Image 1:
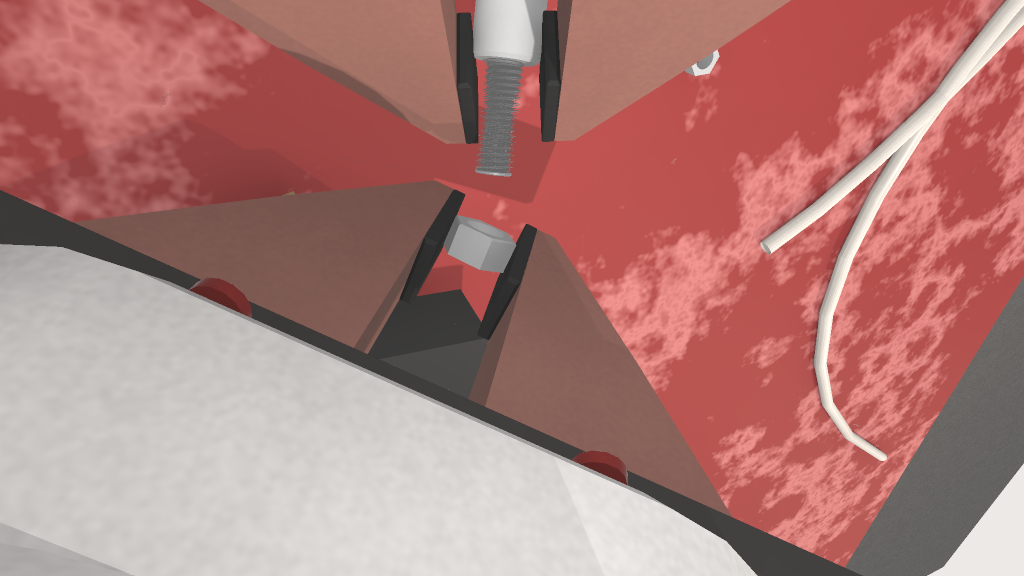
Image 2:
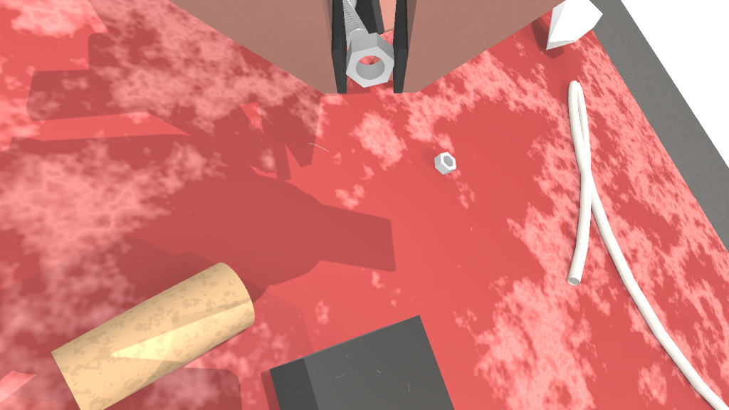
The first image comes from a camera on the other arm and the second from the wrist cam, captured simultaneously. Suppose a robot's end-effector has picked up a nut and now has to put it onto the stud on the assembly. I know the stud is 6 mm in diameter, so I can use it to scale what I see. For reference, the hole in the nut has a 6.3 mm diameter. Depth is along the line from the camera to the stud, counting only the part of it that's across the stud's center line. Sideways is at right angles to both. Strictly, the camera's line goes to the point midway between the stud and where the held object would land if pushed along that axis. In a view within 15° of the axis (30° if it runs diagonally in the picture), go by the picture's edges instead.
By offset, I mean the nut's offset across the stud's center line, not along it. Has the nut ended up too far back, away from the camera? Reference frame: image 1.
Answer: No

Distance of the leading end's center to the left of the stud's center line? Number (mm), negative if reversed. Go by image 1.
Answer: 0

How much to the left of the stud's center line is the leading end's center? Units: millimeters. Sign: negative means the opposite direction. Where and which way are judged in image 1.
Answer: 0

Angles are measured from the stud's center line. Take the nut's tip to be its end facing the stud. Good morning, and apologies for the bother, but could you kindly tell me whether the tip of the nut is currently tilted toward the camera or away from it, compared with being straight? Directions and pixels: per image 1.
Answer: Toward

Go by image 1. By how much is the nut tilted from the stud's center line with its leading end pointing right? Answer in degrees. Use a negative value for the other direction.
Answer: 16
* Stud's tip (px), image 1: [493, 174]
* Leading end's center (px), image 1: [485, 228]
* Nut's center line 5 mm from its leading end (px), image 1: [473, 257]
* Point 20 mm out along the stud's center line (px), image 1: [480, 296]
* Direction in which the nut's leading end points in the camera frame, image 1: [0.39, -0.88, -0.26]
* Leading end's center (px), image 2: [369, 53]
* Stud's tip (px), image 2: [358, 40]
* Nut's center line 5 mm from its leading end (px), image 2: [370, 67]
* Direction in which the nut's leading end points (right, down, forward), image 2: [-0.04, -0.83, 0.56]
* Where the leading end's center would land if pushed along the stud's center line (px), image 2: [357, 32]
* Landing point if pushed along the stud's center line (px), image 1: [491, 174]
